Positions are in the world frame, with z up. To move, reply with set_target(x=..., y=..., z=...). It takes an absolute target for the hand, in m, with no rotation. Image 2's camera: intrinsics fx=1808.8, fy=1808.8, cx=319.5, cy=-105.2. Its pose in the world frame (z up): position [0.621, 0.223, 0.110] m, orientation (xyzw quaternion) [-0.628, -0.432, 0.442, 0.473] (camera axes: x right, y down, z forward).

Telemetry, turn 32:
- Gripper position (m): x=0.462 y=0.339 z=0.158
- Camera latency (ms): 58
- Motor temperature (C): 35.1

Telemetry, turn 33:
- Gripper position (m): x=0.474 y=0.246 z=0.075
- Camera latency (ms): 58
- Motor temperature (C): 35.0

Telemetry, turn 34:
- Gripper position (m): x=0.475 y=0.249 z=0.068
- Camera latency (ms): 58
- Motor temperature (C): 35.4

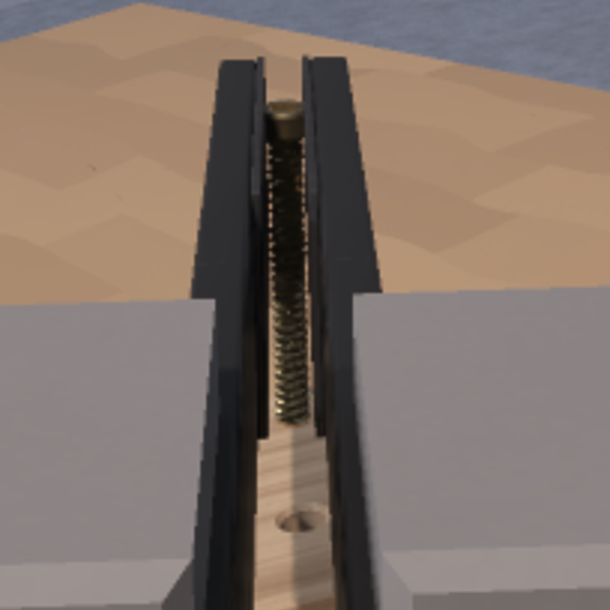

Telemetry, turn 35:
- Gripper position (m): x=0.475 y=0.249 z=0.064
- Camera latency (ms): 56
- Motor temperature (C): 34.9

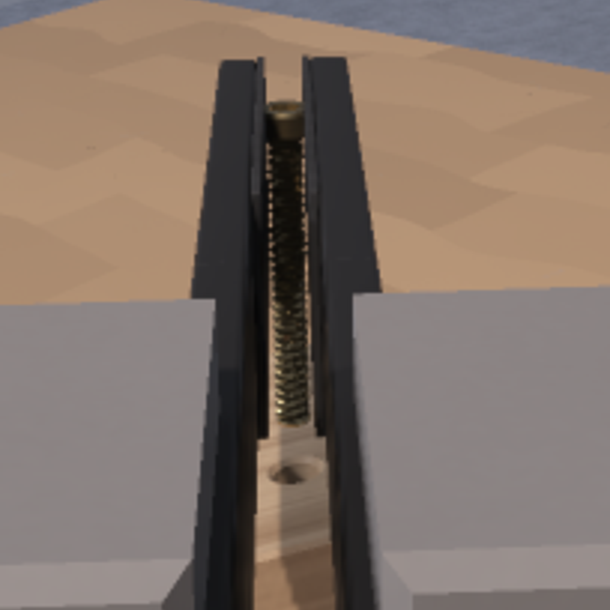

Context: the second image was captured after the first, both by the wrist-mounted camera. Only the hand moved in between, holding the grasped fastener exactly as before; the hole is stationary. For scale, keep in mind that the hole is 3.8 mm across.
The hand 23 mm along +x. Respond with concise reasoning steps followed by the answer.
Now at x=0.475 y=0.249 z=0.064
Move by x=0.023 y=0.000 z=0.000
x: 0.475 + 0.023 = 0.498
y: 0.249 + 0.000 = 0.249
z: 0.064 + 0.000 = 0.064
=> set_target(x=0.498, y=0.249, z=0.064)
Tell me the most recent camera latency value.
56 ms
